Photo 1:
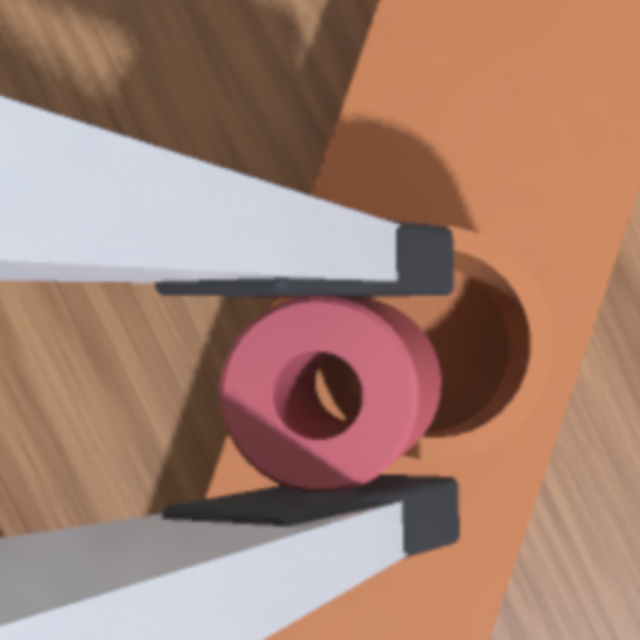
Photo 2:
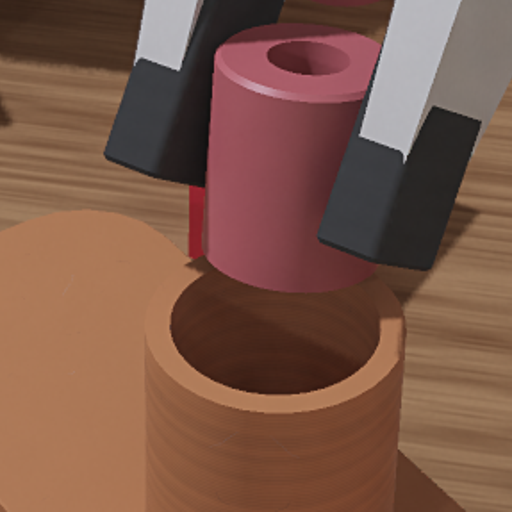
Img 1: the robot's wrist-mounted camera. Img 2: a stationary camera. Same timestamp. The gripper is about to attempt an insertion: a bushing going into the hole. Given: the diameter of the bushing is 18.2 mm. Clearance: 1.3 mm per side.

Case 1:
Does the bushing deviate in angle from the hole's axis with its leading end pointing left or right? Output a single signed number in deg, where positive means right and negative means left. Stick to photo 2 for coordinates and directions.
-3
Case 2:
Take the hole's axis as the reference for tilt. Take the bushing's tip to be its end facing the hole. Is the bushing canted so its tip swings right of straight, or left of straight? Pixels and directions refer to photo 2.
Left
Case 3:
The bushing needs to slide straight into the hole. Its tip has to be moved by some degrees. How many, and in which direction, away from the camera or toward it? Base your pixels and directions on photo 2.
10 degrees, away from the camera.
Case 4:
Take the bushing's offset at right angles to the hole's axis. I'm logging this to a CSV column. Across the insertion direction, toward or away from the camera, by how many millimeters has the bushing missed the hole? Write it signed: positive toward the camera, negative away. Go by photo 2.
-9.8
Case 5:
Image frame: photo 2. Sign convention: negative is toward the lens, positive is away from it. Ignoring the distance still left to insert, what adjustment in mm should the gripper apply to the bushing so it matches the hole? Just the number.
-9.8
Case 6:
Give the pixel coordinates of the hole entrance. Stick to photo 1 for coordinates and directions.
(437, 342)
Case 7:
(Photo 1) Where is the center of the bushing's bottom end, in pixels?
(355, 382)
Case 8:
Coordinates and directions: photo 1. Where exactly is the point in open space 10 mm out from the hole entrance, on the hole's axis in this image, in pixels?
(444, 340)
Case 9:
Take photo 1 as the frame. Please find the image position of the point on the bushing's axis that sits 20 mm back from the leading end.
(320, 394)
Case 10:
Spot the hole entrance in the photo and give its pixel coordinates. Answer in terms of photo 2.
(275, 323)
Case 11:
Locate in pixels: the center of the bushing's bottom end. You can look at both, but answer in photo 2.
(291, 248)
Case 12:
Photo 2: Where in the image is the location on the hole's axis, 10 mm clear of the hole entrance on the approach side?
(278, 244)
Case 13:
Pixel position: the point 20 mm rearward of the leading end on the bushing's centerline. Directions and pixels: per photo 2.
(307, 68)
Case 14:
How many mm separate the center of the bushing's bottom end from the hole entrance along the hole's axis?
1.8 mm
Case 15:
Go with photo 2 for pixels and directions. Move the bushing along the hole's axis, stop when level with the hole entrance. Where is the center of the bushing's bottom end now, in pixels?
(290, 261)
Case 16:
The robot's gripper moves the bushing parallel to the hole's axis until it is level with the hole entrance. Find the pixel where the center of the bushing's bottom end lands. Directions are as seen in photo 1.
(354, 382)
